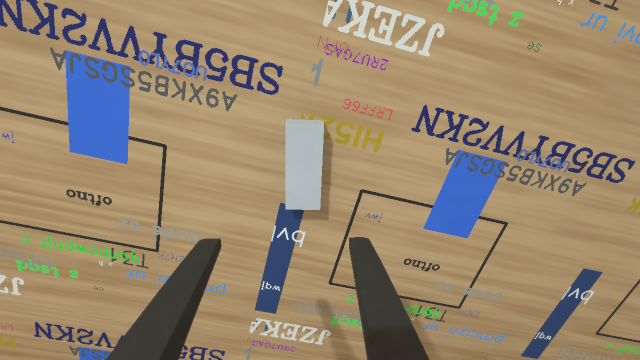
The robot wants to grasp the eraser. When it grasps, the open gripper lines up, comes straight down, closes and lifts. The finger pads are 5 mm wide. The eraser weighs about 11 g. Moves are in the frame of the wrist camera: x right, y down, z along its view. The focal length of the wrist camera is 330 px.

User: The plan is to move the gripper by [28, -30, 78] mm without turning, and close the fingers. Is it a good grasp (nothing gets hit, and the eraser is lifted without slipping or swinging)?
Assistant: No

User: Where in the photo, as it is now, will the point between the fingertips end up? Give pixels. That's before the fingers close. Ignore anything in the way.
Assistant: [343, 168]

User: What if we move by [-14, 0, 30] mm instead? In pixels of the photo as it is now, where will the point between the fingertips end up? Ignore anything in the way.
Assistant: [261, 229]

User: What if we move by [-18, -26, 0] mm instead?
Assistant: [238, 172]
